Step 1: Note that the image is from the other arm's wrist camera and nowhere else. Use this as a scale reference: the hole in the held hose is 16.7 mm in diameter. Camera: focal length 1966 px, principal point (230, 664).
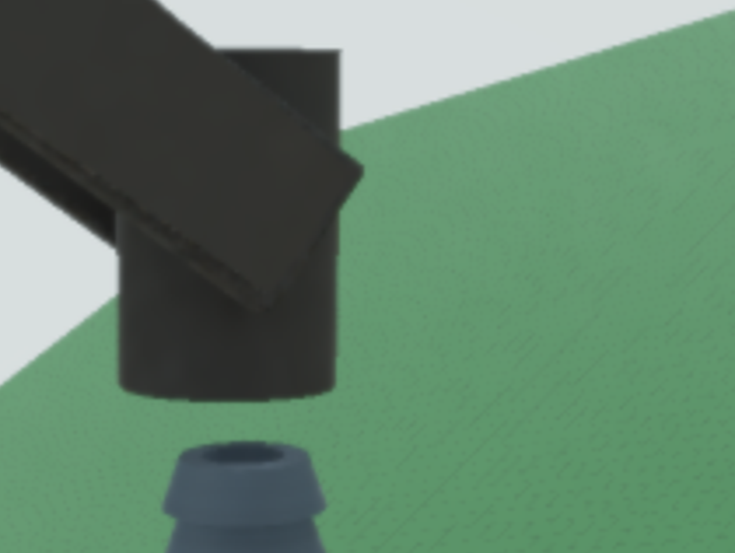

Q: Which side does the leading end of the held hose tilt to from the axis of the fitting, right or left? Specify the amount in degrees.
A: left, 1 degree

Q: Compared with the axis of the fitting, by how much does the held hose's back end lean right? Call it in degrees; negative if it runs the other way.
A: 1

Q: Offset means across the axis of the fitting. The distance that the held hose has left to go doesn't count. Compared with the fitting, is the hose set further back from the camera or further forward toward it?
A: Further back

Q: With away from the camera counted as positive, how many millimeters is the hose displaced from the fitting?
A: 11.2 mm

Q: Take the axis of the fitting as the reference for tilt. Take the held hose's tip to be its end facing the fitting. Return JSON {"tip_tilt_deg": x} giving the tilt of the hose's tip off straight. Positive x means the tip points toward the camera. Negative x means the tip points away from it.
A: {"tip_tilt_deg": 3}

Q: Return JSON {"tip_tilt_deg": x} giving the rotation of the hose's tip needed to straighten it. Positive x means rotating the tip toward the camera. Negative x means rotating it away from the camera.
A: {"tip_tilt_deg": -3}

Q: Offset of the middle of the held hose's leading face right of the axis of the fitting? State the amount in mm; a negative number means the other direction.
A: -1.5

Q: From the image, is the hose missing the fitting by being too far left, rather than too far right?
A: Yes
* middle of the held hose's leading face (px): (227, 386)
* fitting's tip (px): (243, 455)
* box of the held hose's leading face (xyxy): [118, 372, 335, 403]
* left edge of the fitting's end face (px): (178, 456)
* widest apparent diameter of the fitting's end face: 130 px
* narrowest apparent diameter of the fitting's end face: 28 px
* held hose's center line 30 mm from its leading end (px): (227, 80)
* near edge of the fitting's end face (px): (244, 469)
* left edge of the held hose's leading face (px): (118, 386)
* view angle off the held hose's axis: 82 degrees
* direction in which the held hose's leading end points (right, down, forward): [0.00, 0.96, 0.28]
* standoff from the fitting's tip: 4.6 mm
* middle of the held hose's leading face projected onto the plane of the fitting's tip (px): (228, 431)
